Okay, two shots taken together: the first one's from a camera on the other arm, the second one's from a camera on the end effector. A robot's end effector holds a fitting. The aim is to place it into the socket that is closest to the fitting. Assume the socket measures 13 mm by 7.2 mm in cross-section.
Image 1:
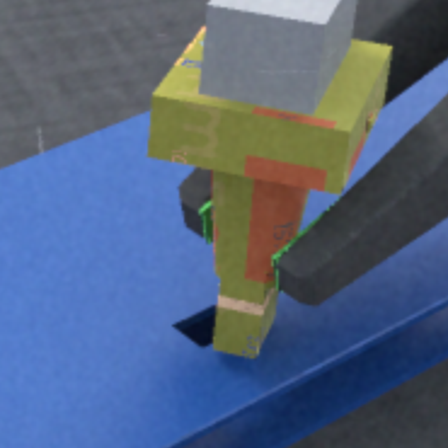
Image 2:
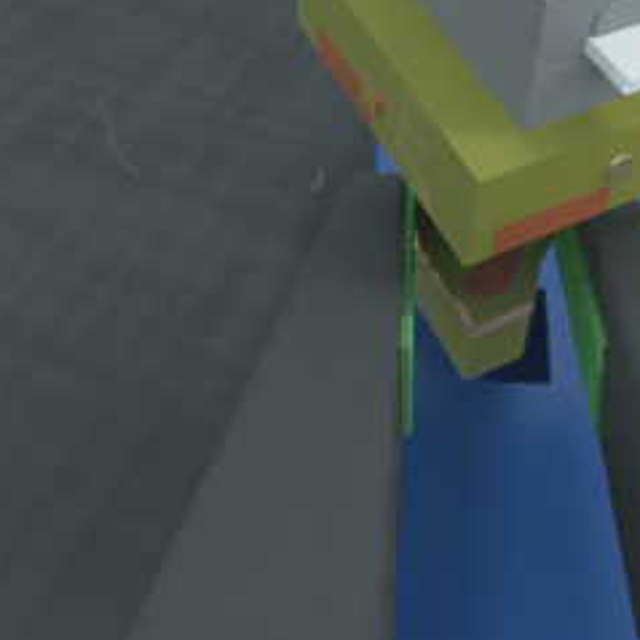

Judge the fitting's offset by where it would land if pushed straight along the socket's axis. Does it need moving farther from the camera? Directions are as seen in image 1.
Yes.
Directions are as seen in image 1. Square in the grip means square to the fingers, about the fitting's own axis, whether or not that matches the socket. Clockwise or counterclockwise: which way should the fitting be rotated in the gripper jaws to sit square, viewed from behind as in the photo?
Clockwise
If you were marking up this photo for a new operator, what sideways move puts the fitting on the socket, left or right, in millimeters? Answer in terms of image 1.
Left, 4.5 mm
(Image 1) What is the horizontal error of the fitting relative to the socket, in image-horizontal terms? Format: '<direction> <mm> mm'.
right 4.5 mm
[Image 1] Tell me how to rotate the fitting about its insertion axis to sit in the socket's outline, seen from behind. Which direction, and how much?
Clockwise, 31 degrees
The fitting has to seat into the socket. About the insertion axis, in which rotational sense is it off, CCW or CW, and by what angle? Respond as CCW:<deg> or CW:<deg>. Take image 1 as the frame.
CCW:31
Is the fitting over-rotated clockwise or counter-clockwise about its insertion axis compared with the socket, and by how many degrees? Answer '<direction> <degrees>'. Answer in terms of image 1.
counter-clockwise 31
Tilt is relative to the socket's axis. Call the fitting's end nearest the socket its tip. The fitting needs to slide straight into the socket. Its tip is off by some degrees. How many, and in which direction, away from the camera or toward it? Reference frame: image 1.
6 degrees, toward the camera.
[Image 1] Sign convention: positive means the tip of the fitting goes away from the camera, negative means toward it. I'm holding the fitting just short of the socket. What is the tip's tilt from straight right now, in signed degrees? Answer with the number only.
-6
